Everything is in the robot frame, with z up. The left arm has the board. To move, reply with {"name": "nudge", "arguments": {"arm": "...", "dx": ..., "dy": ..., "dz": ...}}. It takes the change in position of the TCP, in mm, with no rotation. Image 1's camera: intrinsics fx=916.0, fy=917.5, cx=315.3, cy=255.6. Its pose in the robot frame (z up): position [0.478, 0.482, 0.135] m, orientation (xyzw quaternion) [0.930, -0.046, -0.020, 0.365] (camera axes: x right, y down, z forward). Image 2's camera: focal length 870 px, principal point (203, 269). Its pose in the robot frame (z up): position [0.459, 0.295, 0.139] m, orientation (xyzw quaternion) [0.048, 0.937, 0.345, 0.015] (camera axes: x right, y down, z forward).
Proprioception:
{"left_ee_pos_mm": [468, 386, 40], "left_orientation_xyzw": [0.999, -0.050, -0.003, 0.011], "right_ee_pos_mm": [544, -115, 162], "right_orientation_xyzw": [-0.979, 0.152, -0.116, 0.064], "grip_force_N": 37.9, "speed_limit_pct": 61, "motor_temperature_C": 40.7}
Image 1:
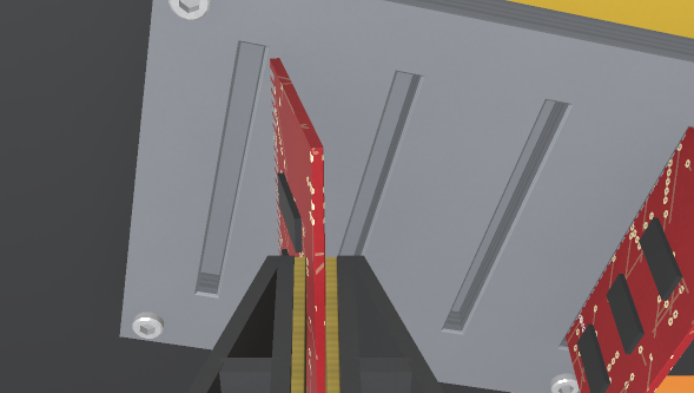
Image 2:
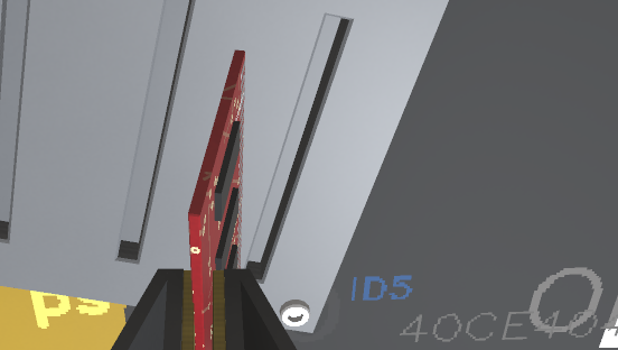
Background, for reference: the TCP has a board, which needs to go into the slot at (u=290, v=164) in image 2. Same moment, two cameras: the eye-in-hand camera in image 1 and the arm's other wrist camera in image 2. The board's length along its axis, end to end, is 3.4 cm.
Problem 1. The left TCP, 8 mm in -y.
{"name": "nudge", "arguments": {"arm": "left", "dx": 0, "dy": -8, "dz": 0}}
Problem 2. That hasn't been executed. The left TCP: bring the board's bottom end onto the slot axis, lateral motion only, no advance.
{"name": "nudge", "arguments": {"arm": "left", "dx": -9, "dy": 2, "dz": 0}}
